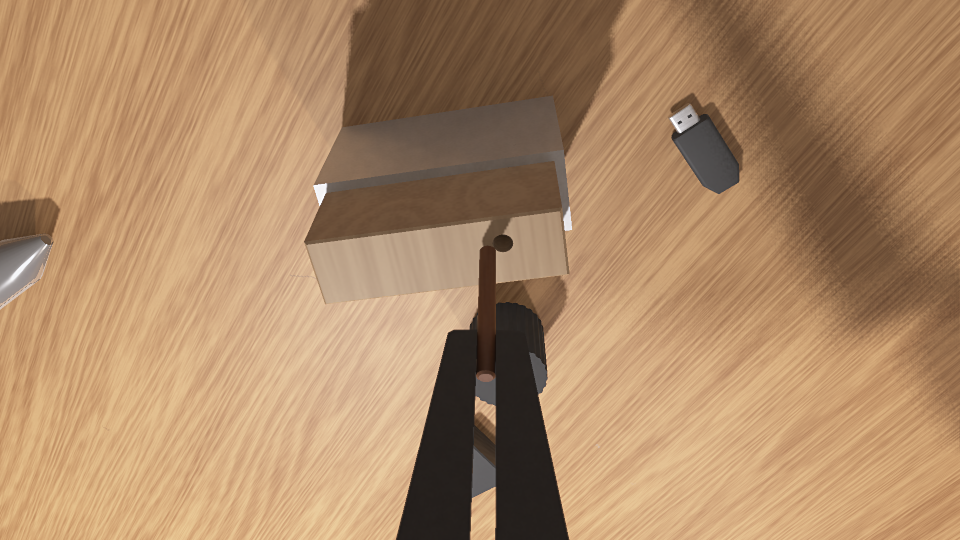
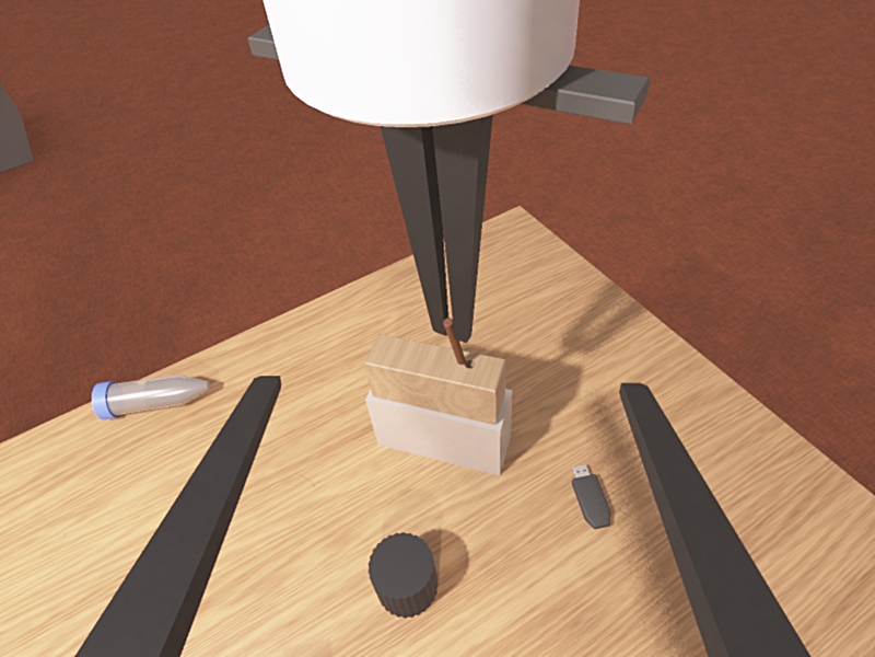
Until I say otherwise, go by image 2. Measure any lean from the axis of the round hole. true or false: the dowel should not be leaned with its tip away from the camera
true

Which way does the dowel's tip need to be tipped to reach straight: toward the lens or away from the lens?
Toward the lens, by 12°.

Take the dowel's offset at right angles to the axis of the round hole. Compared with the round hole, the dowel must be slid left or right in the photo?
Right

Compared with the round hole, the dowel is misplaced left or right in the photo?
Left

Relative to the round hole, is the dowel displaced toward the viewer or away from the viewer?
Away from the viewer

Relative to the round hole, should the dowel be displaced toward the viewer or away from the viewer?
Toward the viewer

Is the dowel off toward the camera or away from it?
away

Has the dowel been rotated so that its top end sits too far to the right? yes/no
no
